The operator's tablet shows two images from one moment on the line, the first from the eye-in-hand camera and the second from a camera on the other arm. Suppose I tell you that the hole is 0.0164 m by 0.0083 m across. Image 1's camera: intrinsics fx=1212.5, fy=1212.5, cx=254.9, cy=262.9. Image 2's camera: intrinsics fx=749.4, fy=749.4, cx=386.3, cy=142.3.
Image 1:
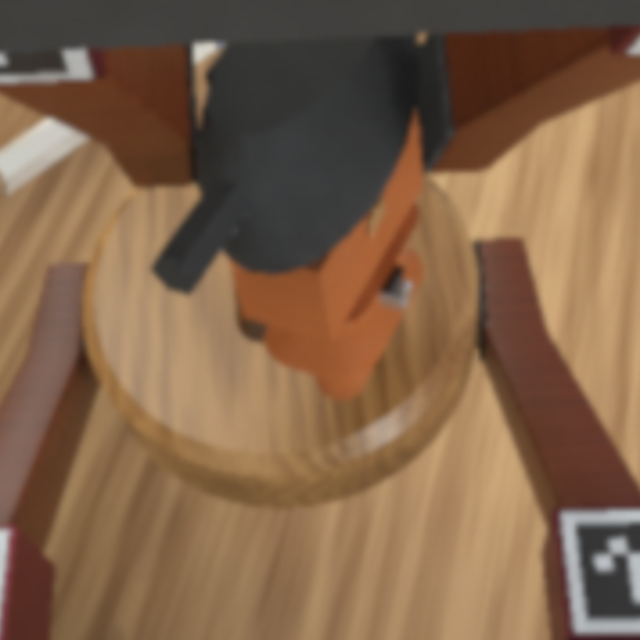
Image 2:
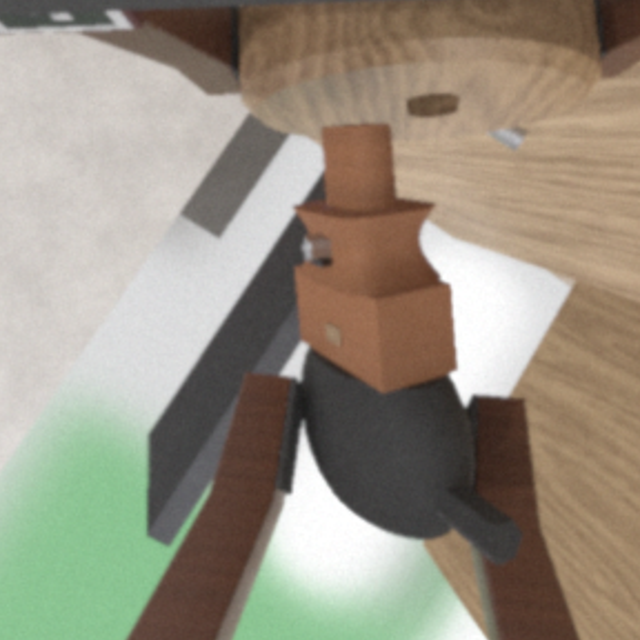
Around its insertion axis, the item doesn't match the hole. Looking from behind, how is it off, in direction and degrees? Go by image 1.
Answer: Clockwise by 30°

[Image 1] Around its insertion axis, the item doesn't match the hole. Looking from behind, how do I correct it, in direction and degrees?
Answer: Counter-clockwise by 30°

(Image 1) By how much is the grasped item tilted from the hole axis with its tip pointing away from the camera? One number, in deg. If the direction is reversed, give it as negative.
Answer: -14

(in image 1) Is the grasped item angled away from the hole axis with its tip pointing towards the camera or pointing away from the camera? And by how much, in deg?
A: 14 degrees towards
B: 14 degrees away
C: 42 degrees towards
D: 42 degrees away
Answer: A

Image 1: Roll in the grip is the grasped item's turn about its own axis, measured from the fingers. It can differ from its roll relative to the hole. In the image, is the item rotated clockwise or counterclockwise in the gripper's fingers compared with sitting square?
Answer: clockwise

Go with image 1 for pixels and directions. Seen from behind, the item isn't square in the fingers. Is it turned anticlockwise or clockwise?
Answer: clockwise

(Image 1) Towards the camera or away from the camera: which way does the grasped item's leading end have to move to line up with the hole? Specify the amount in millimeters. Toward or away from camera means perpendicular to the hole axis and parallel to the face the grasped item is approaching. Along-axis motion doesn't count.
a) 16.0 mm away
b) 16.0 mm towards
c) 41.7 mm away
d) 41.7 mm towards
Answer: a

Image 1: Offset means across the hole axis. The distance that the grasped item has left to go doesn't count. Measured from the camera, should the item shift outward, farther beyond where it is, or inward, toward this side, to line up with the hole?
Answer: Outward
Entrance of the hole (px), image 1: (262, 291)
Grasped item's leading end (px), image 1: (354, 360)
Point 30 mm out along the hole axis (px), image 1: (231, 174)
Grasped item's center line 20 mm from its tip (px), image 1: (337, 255)
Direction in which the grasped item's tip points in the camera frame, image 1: [0.16, 0.68, 0.71]
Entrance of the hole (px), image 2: (432, 106)
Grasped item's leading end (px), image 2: (354, 125)
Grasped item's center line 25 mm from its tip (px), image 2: (369, 301)
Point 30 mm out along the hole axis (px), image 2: (446, 296)
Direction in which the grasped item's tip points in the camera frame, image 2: [-0.08, -1.00, -0.05]
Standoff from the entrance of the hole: 5.6 mm
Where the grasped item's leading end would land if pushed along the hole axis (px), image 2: (352, 86)
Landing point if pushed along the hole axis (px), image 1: (356, 377)

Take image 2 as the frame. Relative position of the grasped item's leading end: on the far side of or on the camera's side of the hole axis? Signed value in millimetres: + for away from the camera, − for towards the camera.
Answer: -14.9

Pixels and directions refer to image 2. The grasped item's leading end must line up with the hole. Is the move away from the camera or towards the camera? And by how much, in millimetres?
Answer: Away, 14.9 mm
